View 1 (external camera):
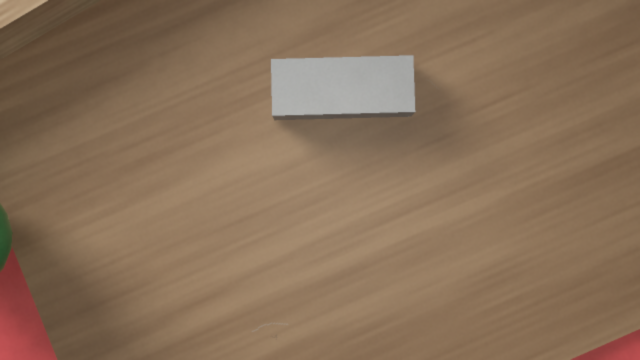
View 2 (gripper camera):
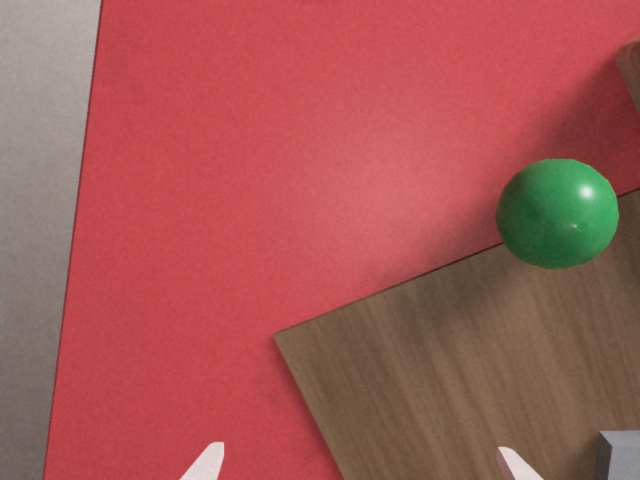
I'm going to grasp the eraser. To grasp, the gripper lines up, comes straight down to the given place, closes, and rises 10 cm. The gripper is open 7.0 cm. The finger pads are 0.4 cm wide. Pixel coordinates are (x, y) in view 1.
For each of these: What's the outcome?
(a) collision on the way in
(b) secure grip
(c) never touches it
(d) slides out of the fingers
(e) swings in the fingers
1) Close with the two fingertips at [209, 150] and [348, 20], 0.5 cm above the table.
d
